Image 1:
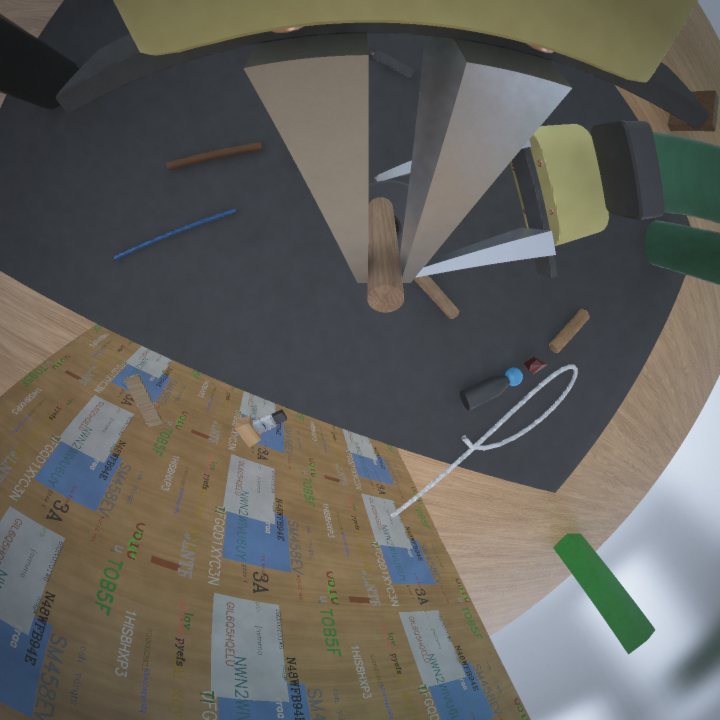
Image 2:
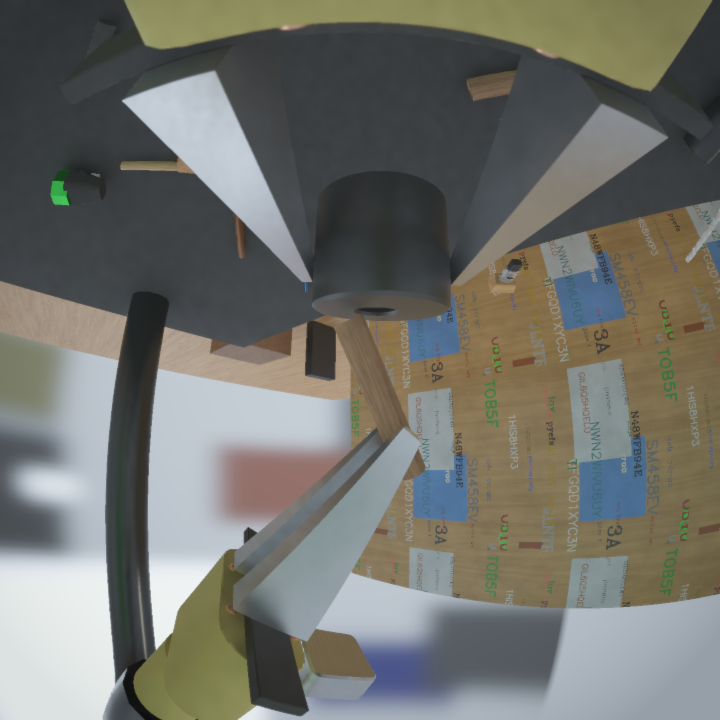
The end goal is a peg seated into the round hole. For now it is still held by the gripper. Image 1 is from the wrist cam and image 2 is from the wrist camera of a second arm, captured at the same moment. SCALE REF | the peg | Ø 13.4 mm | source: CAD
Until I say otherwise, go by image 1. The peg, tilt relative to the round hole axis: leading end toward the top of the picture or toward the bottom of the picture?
Up

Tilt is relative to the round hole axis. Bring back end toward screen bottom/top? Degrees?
Toward screen top, 26°

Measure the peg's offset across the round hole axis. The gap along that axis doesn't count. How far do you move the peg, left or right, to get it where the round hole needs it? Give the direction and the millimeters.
2 mm right

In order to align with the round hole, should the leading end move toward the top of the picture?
No

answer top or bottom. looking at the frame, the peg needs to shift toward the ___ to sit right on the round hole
bottom
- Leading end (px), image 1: [380, 208]
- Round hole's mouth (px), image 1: [383, 229]
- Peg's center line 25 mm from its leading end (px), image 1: [381, 230]
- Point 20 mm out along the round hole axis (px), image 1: [386, 231]
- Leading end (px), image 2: [348, 320]
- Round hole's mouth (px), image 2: [376, 311]
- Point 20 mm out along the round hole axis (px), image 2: [375, 358]
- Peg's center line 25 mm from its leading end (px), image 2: [371, 374]
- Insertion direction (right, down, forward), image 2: [0.02, -1.00, 0.04]
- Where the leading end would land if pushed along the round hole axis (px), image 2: [348, 310]
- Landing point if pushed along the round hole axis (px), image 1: [380, 208]

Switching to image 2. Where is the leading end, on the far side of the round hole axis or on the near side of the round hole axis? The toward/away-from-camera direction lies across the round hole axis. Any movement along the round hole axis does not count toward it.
Near side

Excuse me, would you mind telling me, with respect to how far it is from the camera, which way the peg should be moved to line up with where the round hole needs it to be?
Farther from the camera
